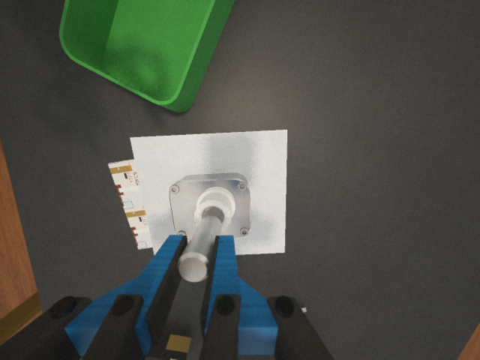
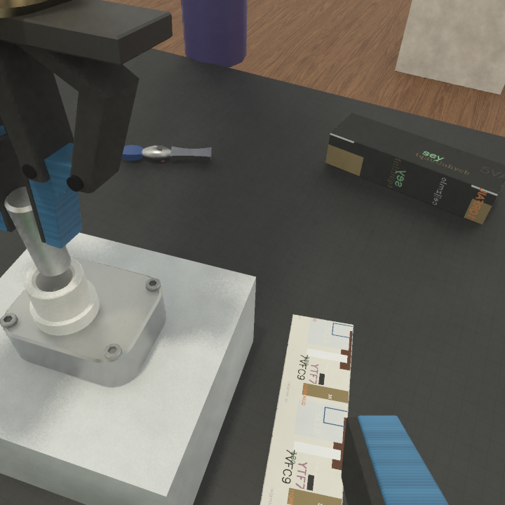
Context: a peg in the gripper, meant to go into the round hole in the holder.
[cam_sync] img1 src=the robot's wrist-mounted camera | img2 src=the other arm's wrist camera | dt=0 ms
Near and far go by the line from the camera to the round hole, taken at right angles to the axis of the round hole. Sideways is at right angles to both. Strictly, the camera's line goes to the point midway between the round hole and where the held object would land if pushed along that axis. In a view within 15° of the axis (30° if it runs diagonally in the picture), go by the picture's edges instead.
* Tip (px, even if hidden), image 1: (211, 224)
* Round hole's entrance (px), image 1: (212, 217)
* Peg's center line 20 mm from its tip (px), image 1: (203, 244)
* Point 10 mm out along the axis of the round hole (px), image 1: (209, 226)
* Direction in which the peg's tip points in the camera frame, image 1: [0.02, -0.18, 0.98]
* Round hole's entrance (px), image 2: (53, 276)
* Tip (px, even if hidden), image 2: (55, 265)
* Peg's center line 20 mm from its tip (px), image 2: (38, 229)
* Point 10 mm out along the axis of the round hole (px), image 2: (45, 258)
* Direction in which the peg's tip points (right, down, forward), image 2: [-0.03, 0.64, 0.77]
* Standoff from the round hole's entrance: 3.6 mm
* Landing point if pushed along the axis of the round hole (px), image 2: (57, 271)
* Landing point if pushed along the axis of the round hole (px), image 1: (212, 221)
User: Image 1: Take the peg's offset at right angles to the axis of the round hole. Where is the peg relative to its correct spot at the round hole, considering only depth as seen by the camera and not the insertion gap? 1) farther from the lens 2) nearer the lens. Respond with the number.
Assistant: 1
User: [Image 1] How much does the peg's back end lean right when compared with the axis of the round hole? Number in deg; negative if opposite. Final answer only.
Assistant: -2.6
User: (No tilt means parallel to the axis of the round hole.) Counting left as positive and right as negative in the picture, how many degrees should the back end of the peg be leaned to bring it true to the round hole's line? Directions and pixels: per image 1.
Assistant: -2.6°
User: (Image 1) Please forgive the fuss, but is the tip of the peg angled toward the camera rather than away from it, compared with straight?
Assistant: No
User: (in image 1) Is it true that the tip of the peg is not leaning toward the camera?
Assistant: Yes
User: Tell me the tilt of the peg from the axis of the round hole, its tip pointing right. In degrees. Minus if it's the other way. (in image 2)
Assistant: 1.9
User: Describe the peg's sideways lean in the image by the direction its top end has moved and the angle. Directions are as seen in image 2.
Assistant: Left, 1.9°
